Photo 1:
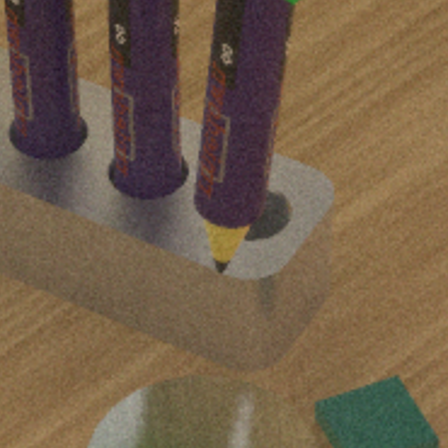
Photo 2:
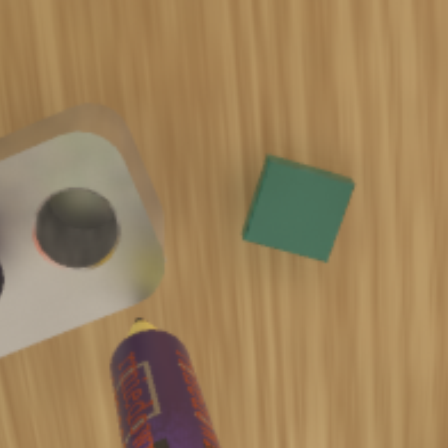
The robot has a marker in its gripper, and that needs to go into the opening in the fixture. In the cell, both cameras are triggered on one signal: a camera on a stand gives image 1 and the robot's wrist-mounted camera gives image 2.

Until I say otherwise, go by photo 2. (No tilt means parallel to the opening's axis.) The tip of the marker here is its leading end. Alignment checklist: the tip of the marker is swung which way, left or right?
left
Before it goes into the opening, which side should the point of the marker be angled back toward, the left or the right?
It should be angled back toward the right.
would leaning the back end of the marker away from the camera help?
yes
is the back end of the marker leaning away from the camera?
no
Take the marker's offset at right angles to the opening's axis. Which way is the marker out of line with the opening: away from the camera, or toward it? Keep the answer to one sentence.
It is out of line away from the camera.
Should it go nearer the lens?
Yes
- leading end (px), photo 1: [220, 270]
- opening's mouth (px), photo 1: [251, 211]
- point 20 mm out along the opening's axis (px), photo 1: [251, 157]
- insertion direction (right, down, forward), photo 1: [0.00, 0.63, 0.77]
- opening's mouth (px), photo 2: [76, 230]
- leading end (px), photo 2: [139, 320]
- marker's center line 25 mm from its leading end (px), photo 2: [149, 361]
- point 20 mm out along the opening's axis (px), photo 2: [69, 258]
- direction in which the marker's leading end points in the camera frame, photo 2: [-0.18, -0.47, 0.86]
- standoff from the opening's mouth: 4.0 mm
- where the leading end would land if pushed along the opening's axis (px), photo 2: [139, 314]
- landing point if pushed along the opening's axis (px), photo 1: [220, 281]
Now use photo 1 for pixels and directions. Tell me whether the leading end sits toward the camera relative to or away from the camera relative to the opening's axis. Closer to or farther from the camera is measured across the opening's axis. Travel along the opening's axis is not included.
toward
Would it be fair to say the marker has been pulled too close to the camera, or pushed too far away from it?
pulled
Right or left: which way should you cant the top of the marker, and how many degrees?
Left, 5 degrees
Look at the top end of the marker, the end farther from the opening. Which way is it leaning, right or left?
Right
